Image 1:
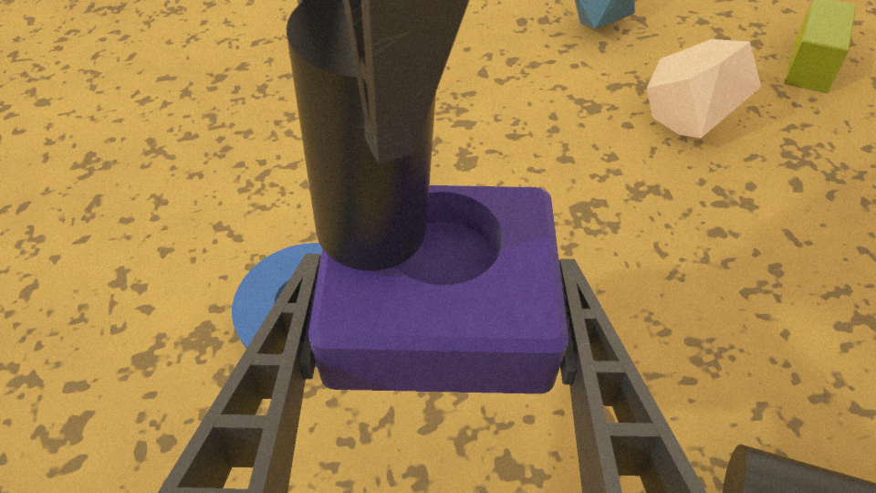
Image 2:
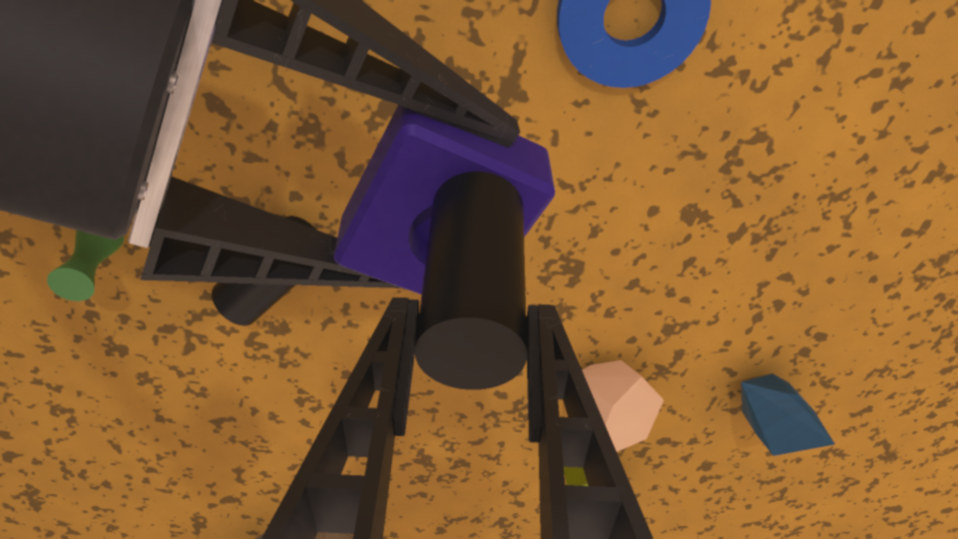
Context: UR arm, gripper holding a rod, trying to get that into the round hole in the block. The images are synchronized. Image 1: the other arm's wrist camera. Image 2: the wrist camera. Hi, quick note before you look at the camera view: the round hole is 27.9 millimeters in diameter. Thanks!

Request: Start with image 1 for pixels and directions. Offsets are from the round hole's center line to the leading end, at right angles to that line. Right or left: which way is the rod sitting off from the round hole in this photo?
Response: left
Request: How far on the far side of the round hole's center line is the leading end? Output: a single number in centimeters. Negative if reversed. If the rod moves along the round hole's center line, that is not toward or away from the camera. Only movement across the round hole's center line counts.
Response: -0.04
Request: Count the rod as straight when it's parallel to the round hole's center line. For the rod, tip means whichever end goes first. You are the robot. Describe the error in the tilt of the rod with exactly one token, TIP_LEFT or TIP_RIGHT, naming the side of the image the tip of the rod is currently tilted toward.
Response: TIP_LEFT
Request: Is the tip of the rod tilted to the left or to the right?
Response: The tip is tilted to the left.
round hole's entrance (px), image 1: [442, 235]
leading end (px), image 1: [371, 225]
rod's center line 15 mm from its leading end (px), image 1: [369, 180]
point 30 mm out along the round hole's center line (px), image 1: [444, 138]
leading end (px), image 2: [478, 208]
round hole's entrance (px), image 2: [456, 239]
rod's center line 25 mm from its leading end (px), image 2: [474, 272]
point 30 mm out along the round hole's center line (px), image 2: [456, 312]
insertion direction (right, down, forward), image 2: [-0.02, -0.67, 0.74]
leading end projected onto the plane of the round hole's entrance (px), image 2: [477, 197]
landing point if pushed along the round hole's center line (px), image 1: [373, 239]
